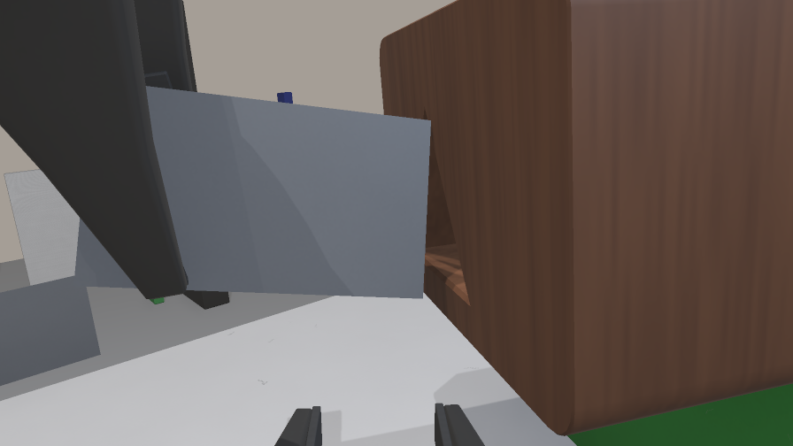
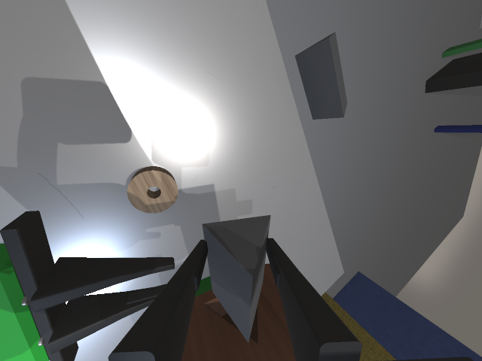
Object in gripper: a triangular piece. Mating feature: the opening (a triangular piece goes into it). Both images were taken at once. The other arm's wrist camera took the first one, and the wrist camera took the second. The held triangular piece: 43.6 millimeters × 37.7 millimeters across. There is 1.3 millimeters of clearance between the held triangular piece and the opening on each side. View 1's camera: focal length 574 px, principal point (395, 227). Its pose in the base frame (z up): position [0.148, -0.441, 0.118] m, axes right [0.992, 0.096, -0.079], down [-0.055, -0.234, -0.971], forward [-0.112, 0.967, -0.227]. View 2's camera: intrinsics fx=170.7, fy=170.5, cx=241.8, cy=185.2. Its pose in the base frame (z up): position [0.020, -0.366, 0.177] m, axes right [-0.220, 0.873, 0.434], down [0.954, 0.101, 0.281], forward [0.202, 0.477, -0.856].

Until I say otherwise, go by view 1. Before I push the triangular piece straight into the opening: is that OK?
Not yet. Swing the triangular piece's rear end 11 degrees toward the bottom of the picture and 3 degrees away from the viewer, pivoting on its leading end. Turn it 15 degrees anticlockwise, as seen from its rear end. Shift the triangular piece 2.8 mm toward the bottom of the picture. Then guide it straight in.
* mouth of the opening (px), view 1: (432, 221)
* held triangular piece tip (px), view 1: (412, 212)
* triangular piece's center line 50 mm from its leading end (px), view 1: (213, 197)
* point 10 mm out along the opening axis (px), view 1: (395, 226)
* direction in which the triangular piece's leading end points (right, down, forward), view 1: [0.96, 0.07, 0.26]
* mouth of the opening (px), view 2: (239, 304)
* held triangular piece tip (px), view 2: (241, 302)
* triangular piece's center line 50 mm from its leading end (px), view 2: (241, 262)
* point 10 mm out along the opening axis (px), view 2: (237, 295)
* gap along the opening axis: 5.0 mm
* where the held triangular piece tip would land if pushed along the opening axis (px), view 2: (241, 306)
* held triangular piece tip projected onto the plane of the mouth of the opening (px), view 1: (430, 210)

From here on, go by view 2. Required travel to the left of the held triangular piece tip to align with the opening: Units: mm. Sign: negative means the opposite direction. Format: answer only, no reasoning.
1.9
